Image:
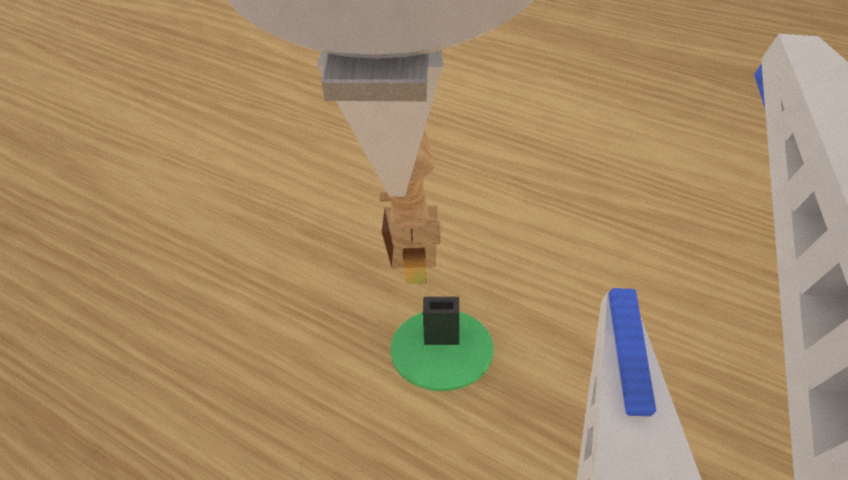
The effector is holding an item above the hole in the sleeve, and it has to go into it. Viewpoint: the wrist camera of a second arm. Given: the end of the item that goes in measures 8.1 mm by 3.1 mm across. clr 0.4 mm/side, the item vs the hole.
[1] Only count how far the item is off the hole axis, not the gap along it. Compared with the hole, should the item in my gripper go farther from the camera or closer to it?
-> It should go closer to the camera.
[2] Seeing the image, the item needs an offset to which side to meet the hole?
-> The right
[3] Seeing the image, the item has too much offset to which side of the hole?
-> The left
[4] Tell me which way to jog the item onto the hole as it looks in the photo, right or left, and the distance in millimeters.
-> Right, 8.6 millimeters
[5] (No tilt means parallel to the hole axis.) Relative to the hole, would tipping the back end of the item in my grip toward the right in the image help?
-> Yes
